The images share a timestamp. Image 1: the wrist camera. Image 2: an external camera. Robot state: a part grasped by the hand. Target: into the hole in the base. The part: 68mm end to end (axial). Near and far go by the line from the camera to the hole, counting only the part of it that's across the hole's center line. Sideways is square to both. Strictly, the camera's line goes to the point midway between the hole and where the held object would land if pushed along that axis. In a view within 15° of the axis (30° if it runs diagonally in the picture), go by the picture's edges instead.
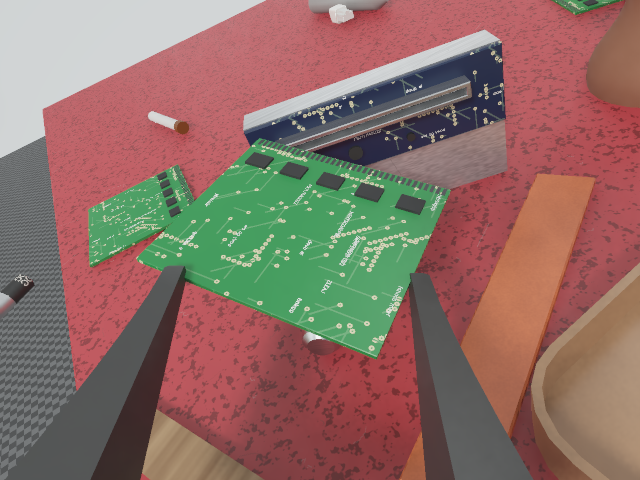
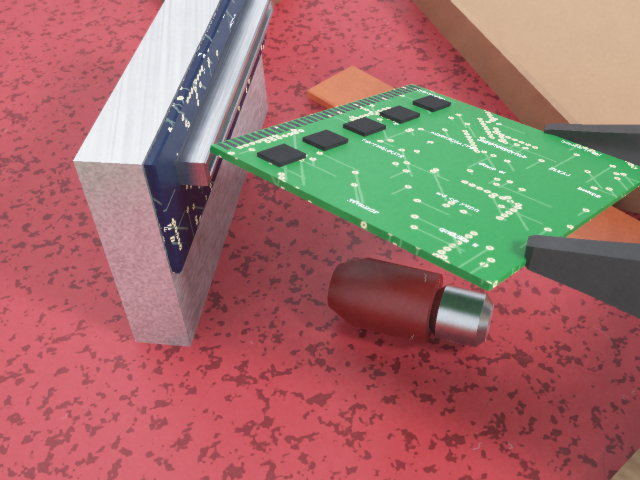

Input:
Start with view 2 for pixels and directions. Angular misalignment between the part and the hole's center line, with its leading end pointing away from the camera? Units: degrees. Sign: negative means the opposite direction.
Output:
29
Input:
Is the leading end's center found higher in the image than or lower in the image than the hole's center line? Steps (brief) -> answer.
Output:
Leading end at (323, 113), hole at (244, 76)
Gap along the axis ≈ 22.5 mm
Pushed straight in, it lands at (233, 109)
Its miss has a component of 33.4 px down in the image
Scale that way ≈ 4.03 px/mm
Offset = 33.4 / 4.03 = 8.3 mm
Answer: Lower
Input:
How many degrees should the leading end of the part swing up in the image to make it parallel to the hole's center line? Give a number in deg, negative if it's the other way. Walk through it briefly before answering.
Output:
Leading end at (323, 113)
50 mm back along its center line: (503, 188)
If it were straight, that would be at (535, 122)
The difference has a component of 60.7 px down in the image
At about 4.54 px/mm, that's 60.7 / 4.54 = 13.4 mm
Its tail end leans asin(13.4 / 50) = 16° that way, so its leading end points up in the image
Answer: -16
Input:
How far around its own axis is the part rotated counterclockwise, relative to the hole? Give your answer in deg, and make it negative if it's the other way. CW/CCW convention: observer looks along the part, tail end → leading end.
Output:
-18
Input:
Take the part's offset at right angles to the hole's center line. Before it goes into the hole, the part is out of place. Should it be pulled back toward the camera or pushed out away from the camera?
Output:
Pushed out
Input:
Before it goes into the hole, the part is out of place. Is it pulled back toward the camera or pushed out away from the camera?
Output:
Pulled back
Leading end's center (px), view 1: (348, 163)
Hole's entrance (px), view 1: (372, 123)
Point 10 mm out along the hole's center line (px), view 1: (378, 134)
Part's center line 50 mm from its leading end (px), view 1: (279, 257)
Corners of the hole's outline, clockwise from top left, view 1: (281, 151), (466, 87), (466, 95), (284, 157)
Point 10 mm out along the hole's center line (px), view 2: (282, 77)
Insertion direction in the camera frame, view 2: [-0.99, -0.06, 0.14]
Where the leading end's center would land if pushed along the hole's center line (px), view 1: (339, 136)
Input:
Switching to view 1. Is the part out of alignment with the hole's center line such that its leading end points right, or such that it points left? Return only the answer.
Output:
Right
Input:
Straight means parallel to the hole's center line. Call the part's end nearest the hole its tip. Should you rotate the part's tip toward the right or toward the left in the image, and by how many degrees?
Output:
Toward the left, 32°
